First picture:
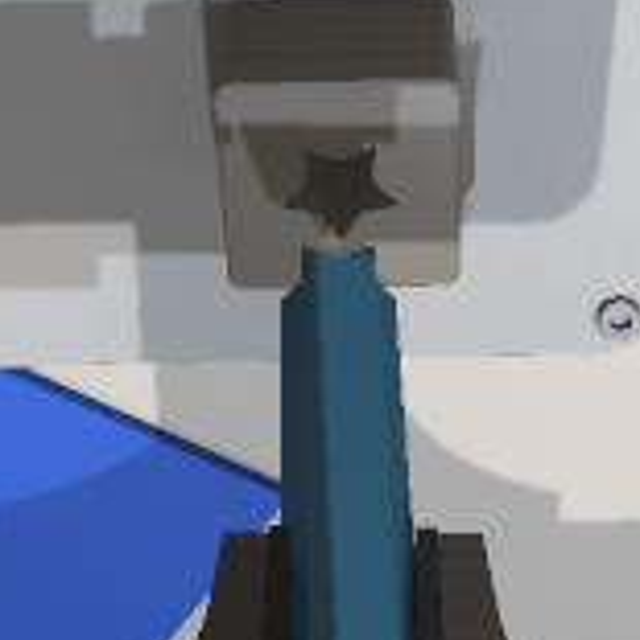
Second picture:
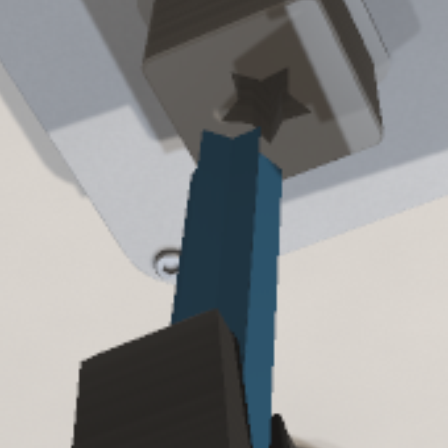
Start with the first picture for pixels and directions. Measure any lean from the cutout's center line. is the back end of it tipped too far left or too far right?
right
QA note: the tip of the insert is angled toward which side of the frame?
Left
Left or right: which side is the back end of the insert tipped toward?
Right
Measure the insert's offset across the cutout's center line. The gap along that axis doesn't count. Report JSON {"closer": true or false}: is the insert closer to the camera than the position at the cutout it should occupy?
{"closer": false}
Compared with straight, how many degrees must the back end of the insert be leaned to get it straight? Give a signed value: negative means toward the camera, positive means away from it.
-3°
